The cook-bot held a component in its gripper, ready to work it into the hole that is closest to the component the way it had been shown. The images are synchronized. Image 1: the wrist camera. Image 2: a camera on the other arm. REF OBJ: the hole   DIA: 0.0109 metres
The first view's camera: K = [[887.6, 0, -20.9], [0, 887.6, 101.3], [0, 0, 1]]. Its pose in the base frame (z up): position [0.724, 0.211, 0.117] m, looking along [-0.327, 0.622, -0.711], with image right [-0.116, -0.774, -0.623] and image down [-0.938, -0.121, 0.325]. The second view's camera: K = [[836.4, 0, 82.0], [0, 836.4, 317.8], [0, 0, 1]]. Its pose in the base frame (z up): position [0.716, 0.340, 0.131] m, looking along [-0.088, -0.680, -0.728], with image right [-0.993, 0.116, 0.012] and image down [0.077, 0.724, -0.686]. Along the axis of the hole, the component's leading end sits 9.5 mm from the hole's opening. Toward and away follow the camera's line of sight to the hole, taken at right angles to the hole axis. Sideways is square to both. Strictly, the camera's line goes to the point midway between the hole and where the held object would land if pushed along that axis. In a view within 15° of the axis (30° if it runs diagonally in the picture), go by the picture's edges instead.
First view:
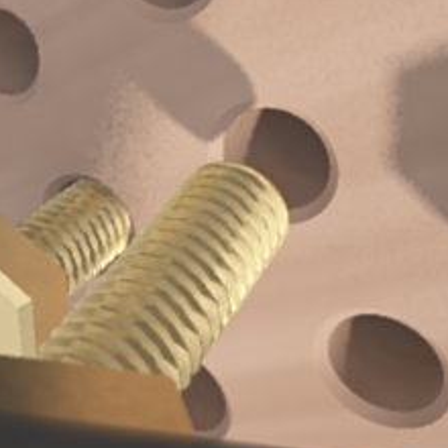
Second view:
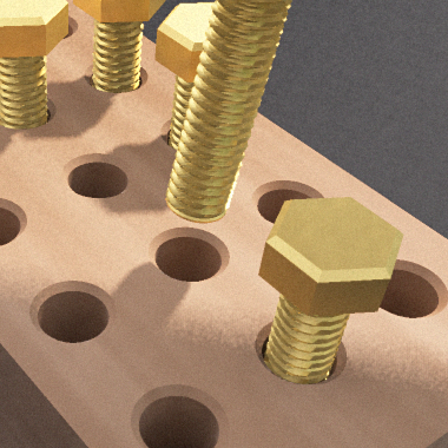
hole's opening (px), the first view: (270, 163)
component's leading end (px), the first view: (236, 206)
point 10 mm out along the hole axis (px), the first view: (226, 204)
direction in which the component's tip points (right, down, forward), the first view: [0.59, -0.43, 0.68]
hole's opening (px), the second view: (188, 253)
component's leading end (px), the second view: (195, 205)
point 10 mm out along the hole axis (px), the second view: (195, 205)
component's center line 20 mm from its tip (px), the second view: (227, 89)
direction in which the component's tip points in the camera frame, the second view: [-0.13, 0.70, 0.70]
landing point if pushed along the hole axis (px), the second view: (189, 250)
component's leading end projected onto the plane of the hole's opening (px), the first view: (276, 166)
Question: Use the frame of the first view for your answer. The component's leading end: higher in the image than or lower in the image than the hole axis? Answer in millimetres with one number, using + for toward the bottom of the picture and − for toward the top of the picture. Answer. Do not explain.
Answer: 0.7
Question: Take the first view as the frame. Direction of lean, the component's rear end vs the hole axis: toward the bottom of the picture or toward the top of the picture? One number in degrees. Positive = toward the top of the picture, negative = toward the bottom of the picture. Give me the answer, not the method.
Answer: -5
